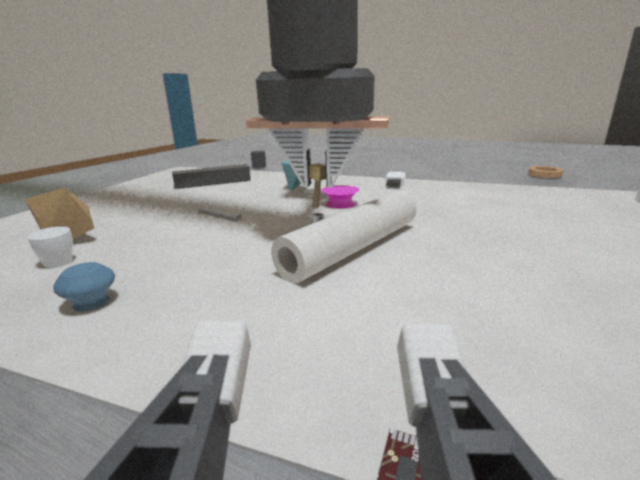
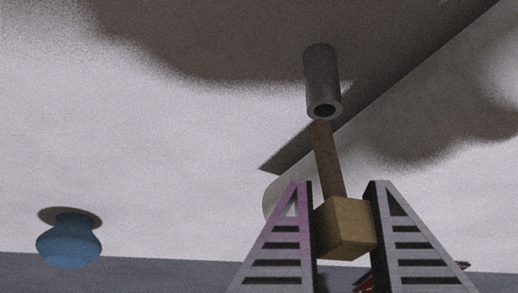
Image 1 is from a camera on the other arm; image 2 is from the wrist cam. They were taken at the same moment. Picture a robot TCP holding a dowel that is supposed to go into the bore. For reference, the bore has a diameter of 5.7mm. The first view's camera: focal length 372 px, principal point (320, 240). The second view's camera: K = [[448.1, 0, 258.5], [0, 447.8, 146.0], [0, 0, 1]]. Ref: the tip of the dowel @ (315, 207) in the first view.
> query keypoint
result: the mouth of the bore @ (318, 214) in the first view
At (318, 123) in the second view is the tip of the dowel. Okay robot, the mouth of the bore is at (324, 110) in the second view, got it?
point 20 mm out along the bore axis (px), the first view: (317, 189)
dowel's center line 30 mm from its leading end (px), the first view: (318, 169)
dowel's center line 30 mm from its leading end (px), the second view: (344, 238)
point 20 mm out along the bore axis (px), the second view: (331, 179)
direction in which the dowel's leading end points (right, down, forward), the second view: [-0.11, -0.84, 0.54]
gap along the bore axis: 4.9 mm
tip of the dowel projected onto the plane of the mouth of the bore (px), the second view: (317, 107)
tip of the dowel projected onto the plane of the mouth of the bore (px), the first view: (315, 213)

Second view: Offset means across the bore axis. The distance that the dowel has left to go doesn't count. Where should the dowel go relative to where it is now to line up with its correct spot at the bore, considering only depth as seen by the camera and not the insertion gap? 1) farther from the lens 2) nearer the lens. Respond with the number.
1

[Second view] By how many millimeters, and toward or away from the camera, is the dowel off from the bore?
1.7 mm toward the camera.

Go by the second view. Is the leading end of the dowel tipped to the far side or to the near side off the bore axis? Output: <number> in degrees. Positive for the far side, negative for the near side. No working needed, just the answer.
-1

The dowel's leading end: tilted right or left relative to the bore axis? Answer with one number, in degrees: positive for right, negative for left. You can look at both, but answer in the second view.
-6

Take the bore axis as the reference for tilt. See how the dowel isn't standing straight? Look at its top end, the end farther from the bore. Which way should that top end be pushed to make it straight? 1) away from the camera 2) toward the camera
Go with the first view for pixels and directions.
1

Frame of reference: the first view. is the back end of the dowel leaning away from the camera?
no
